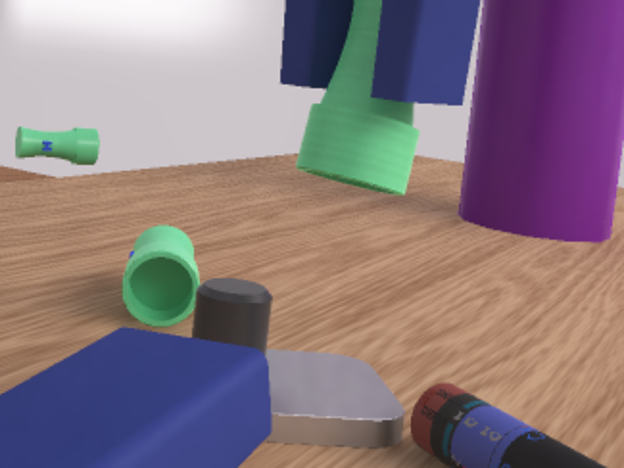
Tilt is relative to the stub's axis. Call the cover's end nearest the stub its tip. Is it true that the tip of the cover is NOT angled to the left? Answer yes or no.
no
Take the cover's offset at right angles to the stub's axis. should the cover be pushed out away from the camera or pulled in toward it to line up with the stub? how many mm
pushed out away from the camera, 21.0 mm
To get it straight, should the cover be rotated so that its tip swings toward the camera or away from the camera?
Away from the camera
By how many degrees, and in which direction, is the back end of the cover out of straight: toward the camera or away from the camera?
9.6°, away from the camera
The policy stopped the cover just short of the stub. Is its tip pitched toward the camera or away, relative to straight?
Its tip is pitched toward the camera.
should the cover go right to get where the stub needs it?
no
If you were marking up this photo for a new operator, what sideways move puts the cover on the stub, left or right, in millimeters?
Left, 20.0 mm
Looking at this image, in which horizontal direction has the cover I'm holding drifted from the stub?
To the right.
